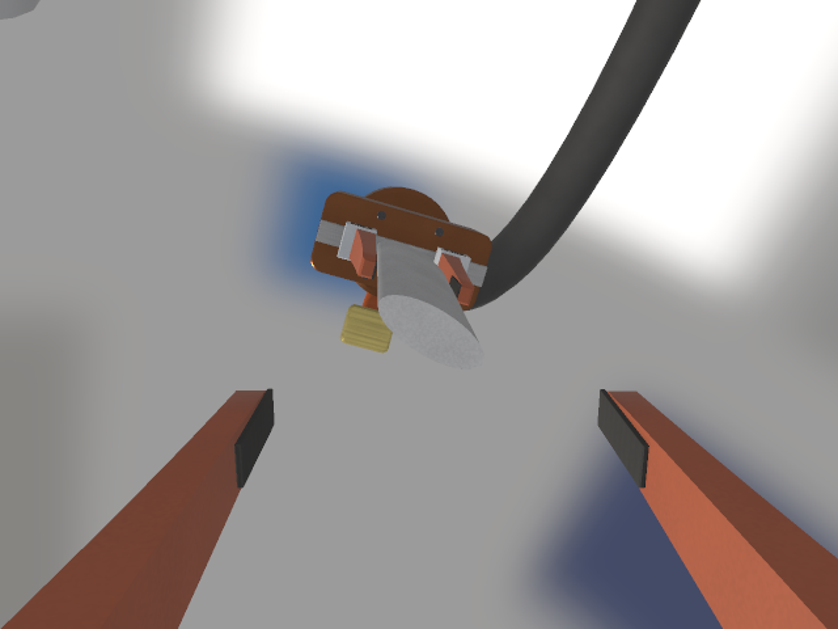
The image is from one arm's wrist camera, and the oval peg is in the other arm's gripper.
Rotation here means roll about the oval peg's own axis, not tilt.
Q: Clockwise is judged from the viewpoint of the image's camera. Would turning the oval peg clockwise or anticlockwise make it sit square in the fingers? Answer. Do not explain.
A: Anticlockwise
